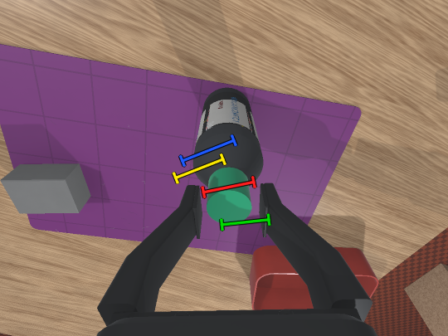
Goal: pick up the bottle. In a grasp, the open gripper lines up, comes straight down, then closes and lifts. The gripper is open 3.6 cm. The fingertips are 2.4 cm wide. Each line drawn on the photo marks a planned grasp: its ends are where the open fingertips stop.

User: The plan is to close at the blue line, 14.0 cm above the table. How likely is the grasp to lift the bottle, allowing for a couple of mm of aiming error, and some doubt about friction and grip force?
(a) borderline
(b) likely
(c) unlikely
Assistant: c
